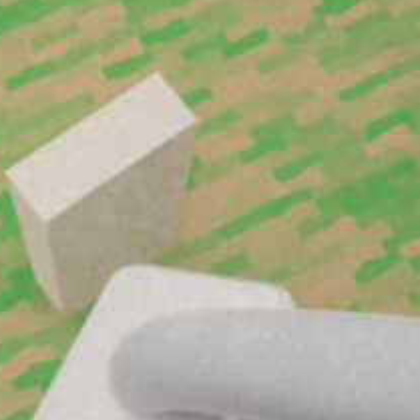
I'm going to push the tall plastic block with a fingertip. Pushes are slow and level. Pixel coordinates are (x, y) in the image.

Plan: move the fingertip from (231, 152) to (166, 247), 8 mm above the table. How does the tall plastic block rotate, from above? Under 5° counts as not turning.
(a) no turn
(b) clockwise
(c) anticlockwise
b
